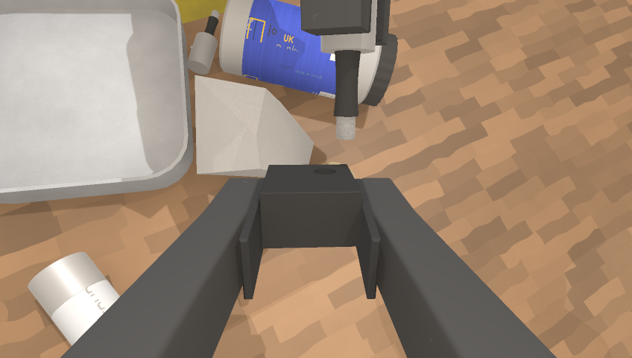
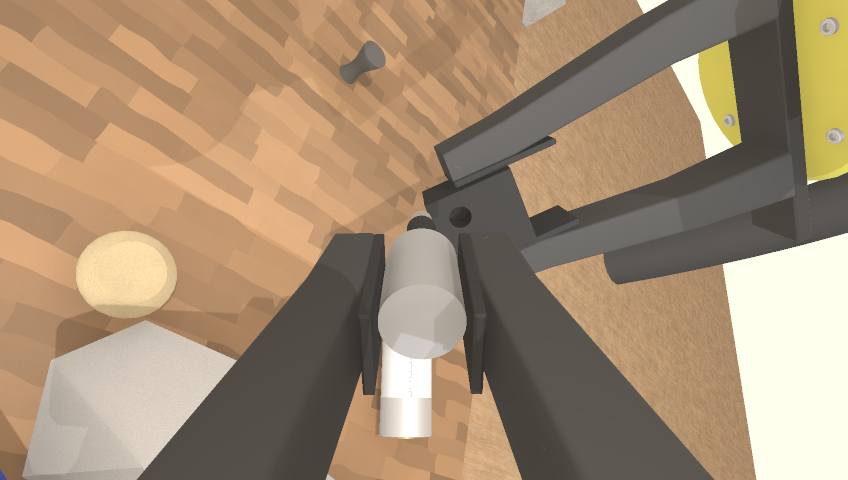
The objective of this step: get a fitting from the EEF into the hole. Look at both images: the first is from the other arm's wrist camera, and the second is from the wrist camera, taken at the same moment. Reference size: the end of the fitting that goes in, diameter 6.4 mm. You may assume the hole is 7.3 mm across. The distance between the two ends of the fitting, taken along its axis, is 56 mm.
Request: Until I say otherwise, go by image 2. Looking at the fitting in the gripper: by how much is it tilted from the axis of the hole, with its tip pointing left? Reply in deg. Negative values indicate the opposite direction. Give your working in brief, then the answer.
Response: Tip at (421, 219)
50 mm back along its center line: (422, 307)
If it were straight, that would be at (433, 304)
The difference has a component of 11.8 px left
At about 4.85 px/mm, that's 11.8 / 4.85 = 2.4 mm
Its tail end leans asin(2.4 / 50) = 3° that way, so its tip points right
Answer: -3

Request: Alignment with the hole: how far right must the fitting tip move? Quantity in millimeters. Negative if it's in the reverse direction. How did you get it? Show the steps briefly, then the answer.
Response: Tip at (421, 219), hole at (460, 217)
Gap along the axis ≈ 8.4 mm
Pushed straight in, it lands at (419, 210)
Its miss has a component of 37.6 px left
Scale that way ≈ 3.12 px/mm
Offset = 37.6 / 3.12 = 12.1 mm
Answer: 12.1

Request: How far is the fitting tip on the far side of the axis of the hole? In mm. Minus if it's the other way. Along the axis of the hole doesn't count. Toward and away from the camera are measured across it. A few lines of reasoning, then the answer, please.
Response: Image 2: tip at (421, 219), hole at (460, 217)
Image 1: tip at (345, 138), hole at (324, 171)
Let g be the gap along the axis, d the offset away from image 2's camera, and s the offset to the right in image 2
s ≈ -12.0 mm
In image 2 it looks -3.4 mm out along the axis: 0.37 g + 0.92 d + 0.1 s = -3.4
In image 1 it looks 11.1 mm out along the axis: 0.96 g + 0.03 d - 0.27 s = 11.1
Solving: g = 8.4 mm, d = -5.8 mm
Answer: -5.8

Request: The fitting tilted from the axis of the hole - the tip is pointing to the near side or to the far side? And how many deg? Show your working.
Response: If it were straight, the fitting would be seen about 21° from end-on
It's seen about 21° from end-on
Its tail end leans 21 - 21 = 0°
Answer: 0°
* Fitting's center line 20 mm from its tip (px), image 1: (347, 77)
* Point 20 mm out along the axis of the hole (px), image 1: (325, 107)
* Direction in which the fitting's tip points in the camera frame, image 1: [-0.01, 0.97, 0.24]
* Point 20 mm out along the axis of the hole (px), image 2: (469, 241)
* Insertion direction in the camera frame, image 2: [-0.05, -0.39, 0.92]
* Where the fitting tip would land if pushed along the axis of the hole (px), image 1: (344, 162)
